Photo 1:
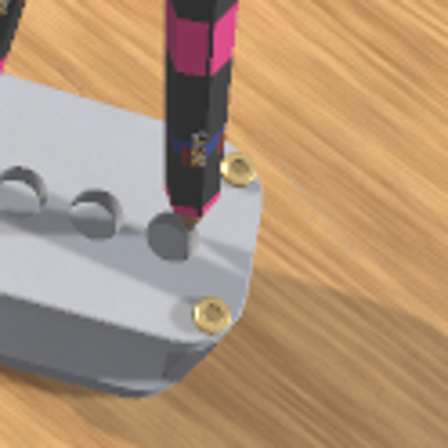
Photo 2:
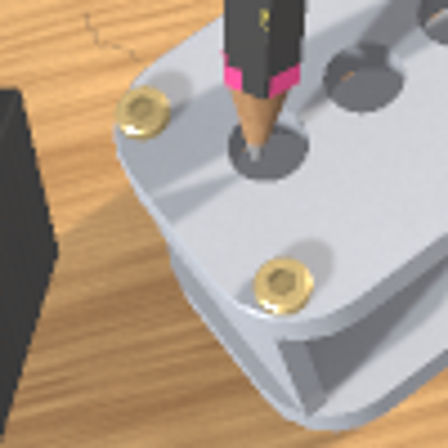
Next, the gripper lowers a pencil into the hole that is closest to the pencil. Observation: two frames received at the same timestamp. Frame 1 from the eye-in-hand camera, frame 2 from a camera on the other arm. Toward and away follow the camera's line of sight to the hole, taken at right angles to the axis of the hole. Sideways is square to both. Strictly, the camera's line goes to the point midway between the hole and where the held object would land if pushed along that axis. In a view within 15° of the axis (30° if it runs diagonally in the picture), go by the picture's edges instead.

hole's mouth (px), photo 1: (172, 236)
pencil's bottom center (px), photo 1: (190, 229)
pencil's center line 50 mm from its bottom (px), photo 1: (197, 80)
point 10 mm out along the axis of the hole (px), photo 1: (190, 213)
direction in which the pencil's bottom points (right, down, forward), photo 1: [0.01, 0.41, 0.91]
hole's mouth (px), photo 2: (268, 144)
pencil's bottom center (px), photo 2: (255, 158)
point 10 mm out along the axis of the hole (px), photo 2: (253, 98)
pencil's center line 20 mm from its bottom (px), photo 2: (263, 30)
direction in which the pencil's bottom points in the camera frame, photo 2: [-0.17, 0.59, 0.79]
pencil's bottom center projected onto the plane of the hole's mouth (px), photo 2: (258, 165)
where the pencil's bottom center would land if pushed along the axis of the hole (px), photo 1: (187, 233)
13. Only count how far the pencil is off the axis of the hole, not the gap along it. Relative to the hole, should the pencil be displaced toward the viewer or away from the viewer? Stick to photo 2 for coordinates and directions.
Away from the viewer
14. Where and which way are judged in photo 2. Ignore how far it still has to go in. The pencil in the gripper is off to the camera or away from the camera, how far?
To the camera, 2.0 mm.
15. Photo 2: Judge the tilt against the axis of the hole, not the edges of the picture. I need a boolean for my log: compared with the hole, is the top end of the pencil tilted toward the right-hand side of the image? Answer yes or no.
yes
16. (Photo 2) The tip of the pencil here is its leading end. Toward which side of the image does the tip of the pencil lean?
Left
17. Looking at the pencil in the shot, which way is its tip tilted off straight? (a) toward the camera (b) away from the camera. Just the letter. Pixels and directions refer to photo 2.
a
